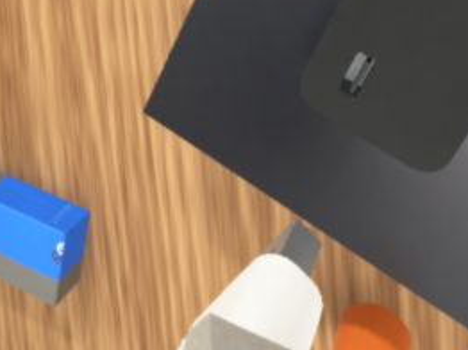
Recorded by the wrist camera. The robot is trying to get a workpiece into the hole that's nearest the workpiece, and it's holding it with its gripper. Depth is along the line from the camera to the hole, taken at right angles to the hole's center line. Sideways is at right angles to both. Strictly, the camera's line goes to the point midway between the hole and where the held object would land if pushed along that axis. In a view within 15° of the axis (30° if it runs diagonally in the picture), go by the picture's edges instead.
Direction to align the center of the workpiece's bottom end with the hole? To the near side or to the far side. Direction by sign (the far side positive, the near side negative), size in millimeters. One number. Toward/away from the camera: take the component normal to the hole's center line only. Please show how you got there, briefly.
Leading end at (282, 257), hole at (356, 76)
Gap along the axis ≈ 87.9 mm
Pushed straight in, it lands at (369, 64)
Its miss has a component of 16.8 px to the near side
Scale that way ≈ 3.64 px/mm
Offset = 16.8 / 3.64 = 4.6 mm
So: 4.6
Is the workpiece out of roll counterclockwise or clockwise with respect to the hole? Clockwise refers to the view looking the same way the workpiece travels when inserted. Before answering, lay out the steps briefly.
Across its leading end, its midline runs from (268, 244) to (295, 270)
Matched to the hole, that would run from (267, 246) to (297, 267)
So it's rolled about 12° clockwise
So: clockwise
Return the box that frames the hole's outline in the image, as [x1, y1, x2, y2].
[336, 51, 376, 101]
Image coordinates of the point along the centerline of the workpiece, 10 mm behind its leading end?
(259, 305)
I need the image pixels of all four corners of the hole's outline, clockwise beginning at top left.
(358, 51), (376, 61), (353, 101), (336, 90)
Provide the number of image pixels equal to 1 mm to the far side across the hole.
3.6
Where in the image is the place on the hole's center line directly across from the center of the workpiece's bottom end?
(258, 277)
